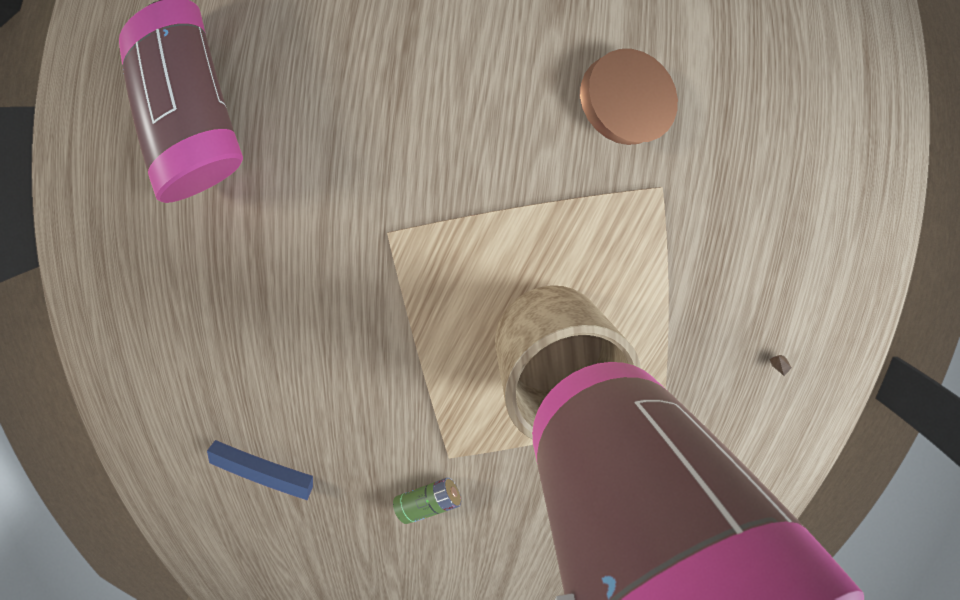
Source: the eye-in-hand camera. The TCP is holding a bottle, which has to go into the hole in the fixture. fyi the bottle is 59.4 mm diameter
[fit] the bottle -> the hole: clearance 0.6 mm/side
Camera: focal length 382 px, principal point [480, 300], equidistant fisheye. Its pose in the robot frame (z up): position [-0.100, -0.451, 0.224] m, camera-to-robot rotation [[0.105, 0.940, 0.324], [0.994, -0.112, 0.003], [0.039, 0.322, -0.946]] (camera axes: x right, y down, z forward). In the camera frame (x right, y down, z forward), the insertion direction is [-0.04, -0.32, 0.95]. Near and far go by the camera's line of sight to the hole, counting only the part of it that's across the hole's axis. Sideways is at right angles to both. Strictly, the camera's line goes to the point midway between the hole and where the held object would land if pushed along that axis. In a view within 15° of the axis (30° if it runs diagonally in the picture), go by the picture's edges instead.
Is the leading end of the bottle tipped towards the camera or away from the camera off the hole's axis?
away
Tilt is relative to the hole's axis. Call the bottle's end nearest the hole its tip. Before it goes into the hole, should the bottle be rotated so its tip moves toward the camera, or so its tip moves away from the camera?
It should be rotated so its tip moves toward the camera.
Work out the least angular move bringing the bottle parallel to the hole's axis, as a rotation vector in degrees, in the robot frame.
[-2, 8, 0]
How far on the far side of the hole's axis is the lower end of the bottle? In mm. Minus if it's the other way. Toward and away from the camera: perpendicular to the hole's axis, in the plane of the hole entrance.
-3.2
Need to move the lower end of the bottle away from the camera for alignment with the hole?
yes
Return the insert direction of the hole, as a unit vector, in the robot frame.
[0.00, 0.00, -1.00]
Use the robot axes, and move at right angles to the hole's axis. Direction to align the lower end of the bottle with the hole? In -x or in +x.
+x
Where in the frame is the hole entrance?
[576, 391]
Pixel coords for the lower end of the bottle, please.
[601, 426]
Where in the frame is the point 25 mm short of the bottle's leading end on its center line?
[619, 458]
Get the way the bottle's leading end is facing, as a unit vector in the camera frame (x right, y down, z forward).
[0.01, -0.19, 0.98]
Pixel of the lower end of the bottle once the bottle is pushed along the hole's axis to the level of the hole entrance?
[579, 384]
